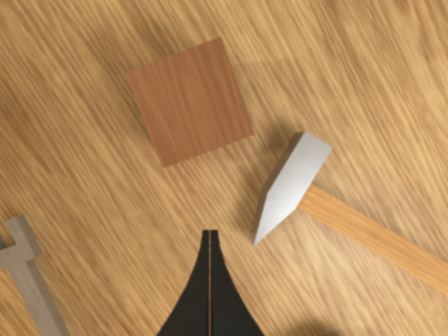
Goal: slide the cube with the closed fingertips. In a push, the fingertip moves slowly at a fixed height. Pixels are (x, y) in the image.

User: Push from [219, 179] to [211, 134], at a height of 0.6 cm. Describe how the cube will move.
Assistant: It slides, and turns counterclockwise by about 10° (seen from above).
